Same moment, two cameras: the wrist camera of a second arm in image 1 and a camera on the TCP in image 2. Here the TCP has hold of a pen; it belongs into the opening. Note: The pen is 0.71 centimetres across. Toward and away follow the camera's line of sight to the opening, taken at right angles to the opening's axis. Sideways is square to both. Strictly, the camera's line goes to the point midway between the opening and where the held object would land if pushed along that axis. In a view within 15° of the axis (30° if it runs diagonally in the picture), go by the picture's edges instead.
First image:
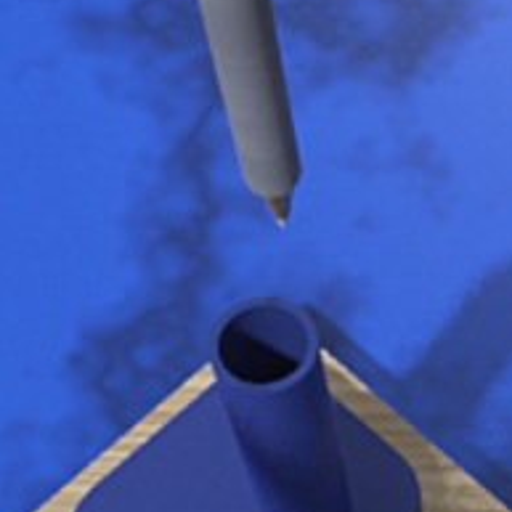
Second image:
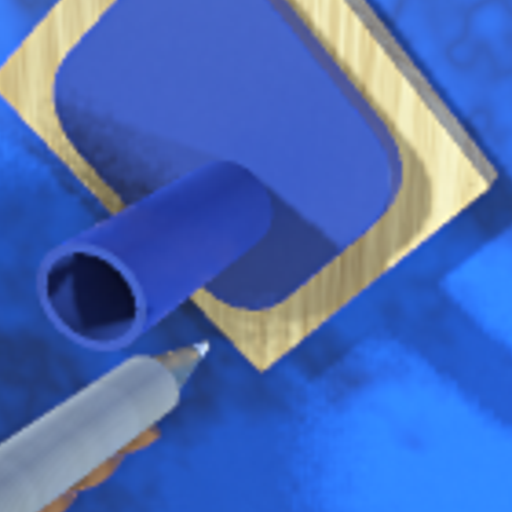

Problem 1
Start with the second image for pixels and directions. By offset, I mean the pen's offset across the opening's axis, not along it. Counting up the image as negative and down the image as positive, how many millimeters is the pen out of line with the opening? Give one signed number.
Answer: +12.5 mm
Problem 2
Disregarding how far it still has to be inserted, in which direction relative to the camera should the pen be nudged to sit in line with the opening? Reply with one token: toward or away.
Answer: away
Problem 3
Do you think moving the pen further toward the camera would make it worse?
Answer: Yes
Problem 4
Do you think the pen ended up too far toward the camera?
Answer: Yes
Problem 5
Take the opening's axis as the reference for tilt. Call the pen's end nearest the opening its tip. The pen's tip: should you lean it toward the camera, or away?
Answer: away
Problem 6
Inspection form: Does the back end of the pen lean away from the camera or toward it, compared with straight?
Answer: The back end leans 6° away from the camera.
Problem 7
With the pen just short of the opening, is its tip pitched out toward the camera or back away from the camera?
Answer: Out toward the camera
